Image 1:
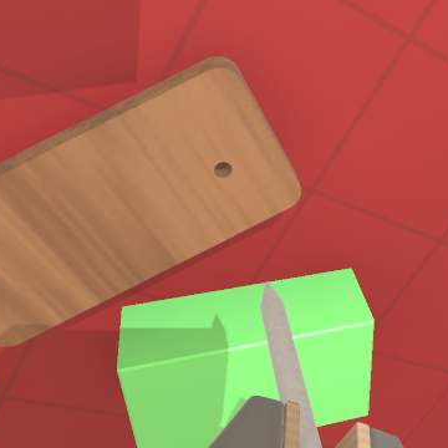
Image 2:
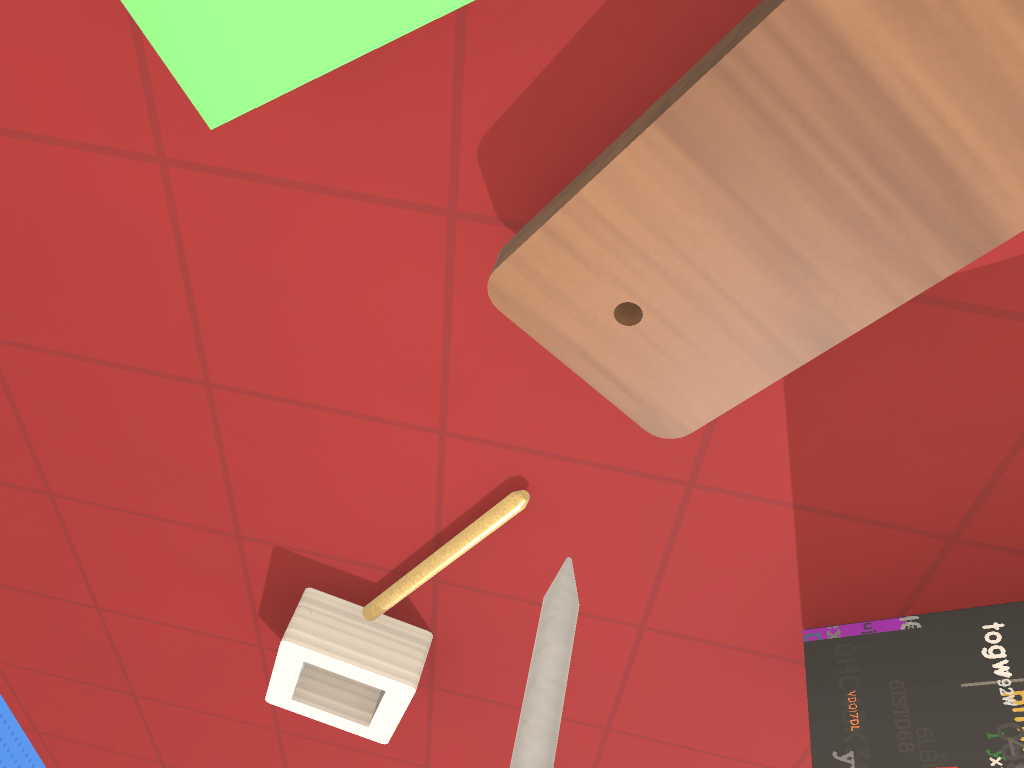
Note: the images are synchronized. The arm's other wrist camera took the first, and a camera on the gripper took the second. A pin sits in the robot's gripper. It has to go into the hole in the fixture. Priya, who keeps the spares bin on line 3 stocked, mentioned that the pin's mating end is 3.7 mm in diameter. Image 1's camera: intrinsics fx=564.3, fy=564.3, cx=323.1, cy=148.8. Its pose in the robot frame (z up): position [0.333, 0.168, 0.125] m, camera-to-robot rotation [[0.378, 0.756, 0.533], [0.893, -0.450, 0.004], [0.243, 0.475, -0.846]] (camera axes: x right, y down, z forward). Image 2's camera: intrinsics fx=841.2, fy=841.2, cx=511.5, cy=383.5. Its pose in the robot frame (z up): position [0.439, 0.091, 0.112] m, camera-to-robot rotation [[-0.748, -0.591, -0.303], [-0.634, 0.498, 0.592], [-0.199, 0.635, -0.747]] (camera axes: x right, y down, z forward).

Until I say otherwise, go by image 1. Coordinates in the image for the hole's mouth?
x=223, y=169
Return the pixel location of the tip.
x=266, y=282
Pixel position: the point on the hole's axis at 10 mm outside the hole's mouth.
x=227, y=193
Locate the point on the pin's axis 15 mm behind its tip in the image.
x=283, y=353
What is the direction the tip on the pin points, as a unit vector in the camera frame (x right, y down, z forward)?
[-0.24, -0.46, 0.85]
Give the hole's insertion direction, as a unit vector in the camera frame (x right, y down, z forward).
[-0.24, -0.48, 0.85]
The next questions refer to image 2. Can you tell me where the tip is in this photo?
x=569, y=558
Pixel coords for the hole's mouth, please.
x=628, y=314
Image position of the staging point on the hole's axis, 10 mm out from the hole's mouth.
x=621, y=357
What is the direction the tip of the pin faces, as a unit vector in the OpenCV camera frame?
[0.19, -0.64, 0.74]
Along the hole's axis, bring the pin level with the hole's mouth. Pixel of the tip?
x=611, y=332
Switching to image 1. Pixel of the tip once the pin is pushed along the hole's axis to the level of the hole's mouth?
x=237, y=159
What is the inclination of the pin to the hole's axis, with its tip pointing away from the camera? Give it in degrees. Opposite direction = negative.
+1
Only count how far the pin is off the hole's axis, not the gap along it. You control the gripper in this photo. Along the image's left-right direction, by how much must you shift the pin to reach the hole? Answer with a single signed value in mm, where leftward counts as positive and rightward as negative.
+3.7 mm
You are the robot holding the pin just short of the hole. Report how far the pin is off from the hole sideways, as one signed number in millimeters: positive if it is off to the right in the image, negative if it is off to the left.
+3.7 mm
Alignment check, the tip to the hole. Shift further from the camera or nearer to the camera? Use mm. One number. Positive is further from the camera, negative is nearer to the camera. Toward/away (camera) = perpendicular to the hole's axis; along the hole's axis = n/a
+1.9
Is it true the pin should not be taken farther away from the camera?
No
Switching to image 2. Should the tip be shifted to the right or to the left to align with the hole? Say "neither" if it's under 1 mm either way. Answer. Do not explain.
right
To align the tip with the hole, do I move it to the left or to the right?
right
